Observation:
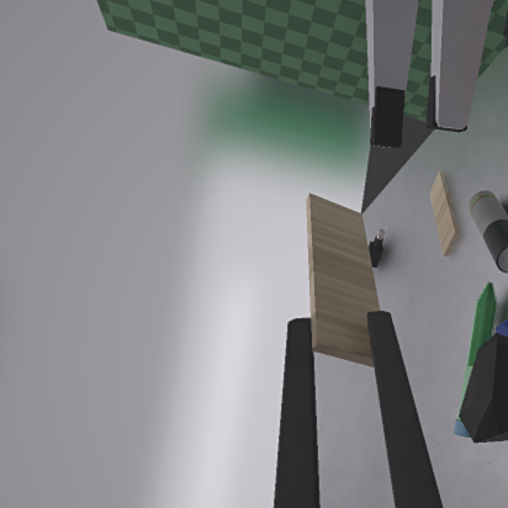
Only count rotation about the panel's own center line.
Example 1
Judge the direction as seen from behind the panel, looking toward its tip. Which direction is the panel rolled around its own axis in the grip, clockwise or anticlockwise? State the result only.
Clockwise
